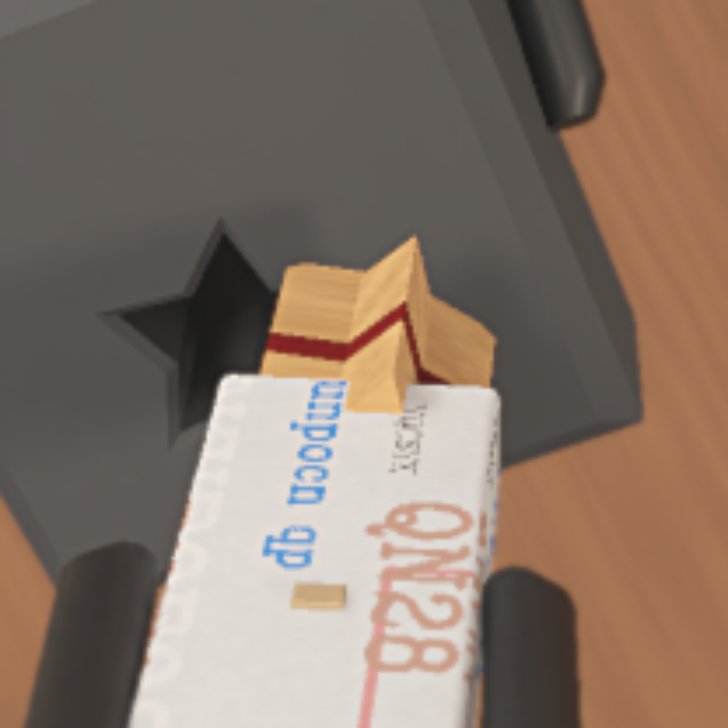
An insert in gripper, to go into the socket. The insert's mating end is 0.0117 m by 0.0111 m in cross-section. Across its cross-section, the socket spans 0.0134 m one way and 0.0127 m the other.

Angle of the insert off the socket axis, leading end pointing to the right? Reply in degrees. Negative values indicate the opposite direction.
3
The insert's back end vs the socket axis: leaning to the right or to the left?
left
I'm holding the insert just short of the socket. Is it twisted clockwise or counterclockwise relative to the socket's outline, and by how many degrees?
Clockwise, 23 degrees.
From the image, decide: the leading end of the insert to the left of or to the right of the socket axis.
right
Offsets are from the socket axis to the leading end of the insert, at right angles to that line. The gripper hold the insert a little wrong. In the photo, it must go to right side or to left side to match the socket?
Left side
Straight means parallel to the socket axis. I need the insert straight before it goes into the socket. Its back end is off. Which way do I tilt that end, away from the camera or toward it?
Toward the camera.
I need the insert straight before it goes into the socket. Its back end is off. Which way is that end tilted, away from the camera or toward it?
Away from the camera.
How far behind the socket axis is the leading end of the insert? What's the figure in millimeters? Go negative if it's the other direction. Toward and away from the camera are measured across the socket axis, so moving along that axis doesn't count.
-6.9
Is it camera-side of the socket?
Yes.
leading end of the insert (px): (383, 317)
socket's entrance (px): (238, 347)
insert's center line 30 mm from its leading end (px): (326, 632)
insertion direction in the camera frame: [-0.05, -0.58, 0.82]
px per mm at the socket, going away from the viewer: 15.4
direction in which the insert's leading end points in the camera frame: [0.01, -0.60, 0.80]
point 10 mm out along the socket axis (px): (224, 433)
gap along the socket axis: 7.4 mm
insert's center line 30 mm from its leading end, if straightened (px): (361, 620)
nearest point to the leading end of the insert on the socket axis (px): (227, 410)
